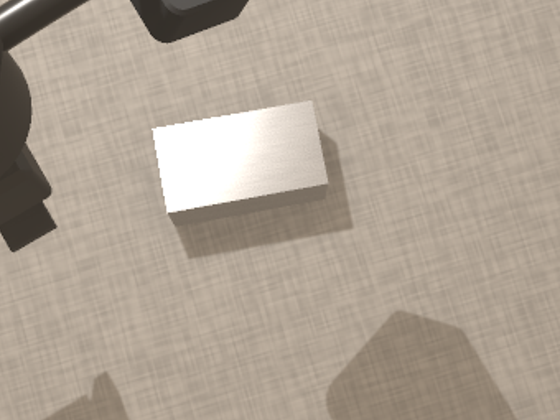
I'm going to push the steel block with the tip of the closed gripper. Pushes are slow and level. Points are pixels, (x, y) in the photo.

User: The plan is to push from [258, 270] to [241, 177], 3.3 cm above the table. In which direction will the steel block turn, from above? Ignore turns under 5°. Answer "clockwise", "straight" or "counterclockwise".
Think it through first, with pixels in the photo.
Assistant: In the photo, it goes mostly up.
The center of mass is at [241, 165].
The push's line passes through the center of mass.
Pushing up, through the center of mass, slides it with almost no turn.
Answer: straight
